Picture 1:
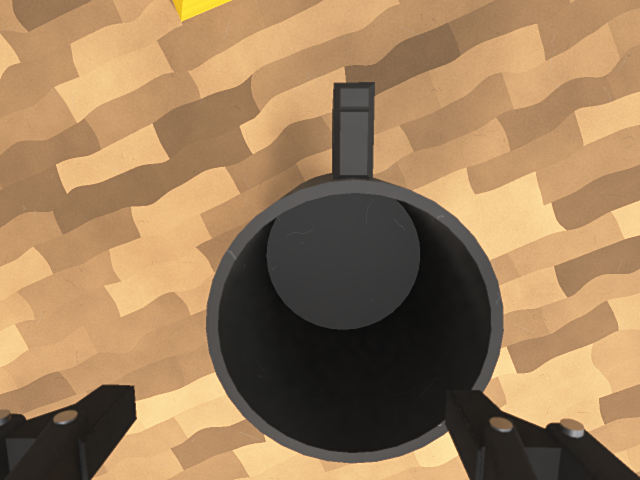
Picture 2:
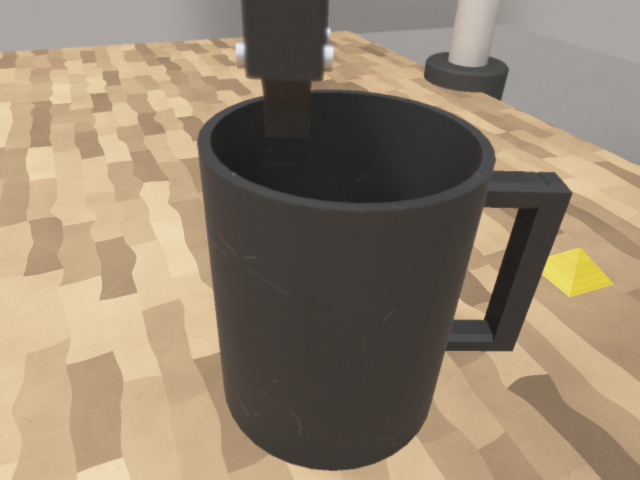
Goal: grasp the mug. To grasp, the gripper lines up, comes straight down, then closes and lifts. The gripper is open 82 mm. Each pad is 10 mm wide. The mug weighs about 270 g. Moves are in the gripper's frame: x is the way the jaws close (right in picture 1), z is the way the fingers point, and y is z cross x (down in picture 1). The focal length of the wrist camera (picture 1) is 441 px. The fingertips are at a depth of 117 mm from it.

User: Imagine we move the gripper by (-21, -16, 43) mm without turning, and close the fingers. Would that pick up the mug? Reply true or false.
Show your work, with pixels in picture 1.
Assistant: Open fingertips: (126, 295) and (357, 297)
Their height above the table: 74 mm
Way in: clear.
The fingers overlap it by 30 mm from their tips.
Width at the pads: 3 mm
Once gripped, the pads press on it head-on.
Weight: about 270 g
Center of mass: (346, 263), 41 mm horizontally from the middle of where it's gripped
The pads can hold that.
Answer: true

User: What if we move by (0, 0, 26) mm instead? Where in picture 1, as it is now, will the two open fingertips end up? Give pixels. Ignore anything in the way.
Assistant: (169, 359) and (424, 363)
